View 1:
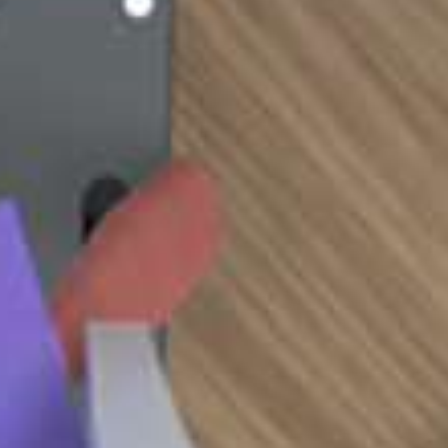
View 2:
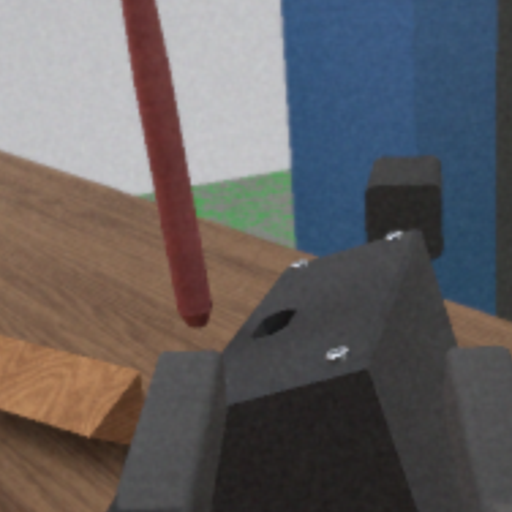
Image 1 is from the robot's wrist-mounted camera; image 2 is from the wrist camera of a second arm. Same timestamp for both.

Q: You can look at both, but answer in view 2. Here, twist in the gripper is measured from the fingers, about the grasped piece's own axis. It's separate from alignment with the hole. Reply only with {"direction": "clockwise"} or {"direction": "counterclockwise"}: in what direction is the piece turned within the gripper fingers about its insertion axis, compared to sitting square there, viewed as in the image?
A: {"direction": "counterclockwise"}
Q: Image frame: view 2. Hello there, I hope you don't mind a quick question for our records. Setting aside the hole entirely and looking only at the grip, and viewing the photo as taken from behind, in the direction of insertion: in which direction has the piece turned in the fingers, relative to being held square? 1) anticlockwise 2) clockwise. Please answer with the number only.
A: 1
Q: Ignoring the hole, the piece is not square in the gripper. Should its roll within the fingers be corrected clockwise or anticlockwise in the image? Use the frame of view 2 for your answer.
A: Clockwise
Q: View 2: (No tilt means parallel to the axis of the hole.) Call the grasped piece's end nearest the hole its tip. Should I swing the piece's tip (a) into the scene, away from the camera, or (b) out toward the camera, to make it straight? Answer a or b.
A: b
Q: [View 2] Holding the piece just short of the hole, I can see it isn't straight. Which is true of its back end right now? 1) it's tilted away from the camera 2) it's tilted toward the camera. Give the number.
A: 2
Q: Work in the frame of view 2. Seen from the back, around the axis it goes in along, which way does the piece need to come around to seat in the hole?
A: Clockwise
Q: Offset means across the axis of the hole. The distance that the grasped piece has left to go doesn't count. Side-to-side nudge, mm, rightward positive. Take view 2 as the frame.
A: 14 mm
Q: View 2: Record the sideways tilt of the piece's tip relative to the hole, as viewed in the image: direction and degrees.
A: Left, 10°
